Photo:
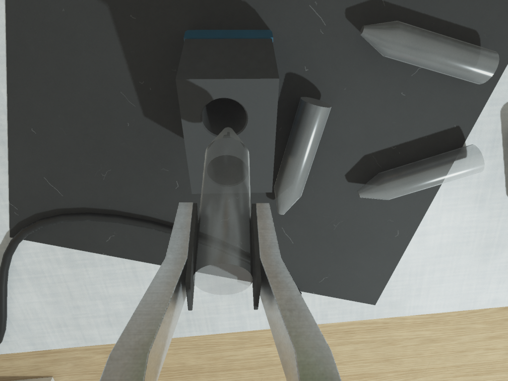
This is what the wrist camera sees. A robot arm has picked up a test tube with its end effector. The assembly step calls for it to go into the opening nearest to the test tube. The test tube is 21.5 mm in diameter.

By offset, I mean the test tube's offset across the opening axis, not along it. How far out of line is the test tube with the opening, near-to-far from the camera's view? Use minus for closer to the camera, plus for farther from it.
+2.4 mm

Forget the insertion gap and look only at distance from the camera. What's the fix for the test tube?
Move it toward the camera.

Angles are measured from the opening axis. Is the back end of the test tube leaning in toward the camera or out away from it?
away

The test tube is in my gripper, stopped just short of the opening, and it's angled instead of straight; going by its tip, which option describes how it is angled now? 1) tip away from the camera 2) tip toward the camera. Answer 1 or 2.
2

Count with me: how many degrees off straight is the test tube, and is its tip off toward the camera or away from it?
2 degrees, toward the camera.

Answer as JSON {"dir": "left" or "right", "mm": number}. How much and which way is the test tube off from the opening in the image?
{"dir": "right", "mm": 2.2}

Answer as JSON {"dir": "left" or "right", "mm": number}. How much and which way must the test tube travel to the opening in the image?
{"dir": "left", "mm": 2.2}
